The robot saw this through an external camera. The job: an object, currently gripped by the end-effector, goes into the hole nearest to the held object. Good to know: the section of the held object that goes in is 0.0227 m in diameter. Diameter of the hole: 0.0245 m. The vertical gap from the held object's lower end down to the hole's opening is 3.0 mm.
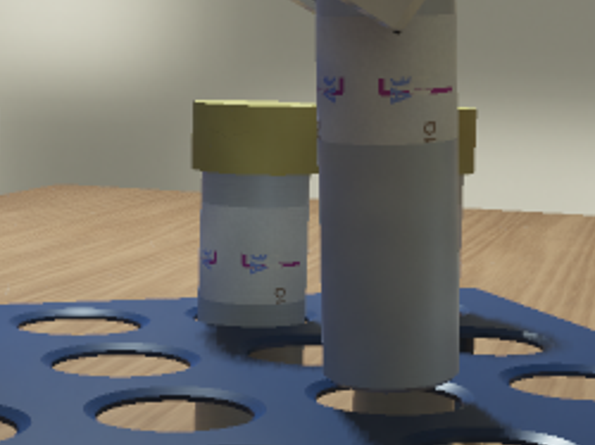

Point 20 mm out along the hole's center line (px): (394, 273)
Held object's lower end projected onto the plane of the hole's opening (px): (390, 393)
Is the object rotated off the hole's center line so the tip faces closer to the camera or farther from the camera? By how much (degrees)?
Farther, 3.1°
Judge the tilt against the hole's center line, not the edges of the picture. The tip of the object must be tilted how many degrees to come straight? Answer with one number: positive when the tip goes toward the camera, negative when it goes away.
+3.1°
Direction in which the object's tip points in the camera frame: [0.01, 0.99, 0.11]
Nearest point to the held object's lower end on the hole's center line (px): (390, 375)
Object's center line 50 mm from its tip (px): (386, 73)
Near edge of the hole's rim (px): (388, 411)
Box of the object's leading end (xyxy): [329, 359, 452, 393]
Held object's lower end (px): (391, 375)
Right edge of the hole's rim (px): (463, 396)
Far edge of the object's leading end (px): (391, 359)
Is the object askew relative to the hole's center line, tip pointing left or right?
Right
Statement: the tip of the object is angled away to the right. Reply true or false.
true
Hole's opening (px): (389, 393)
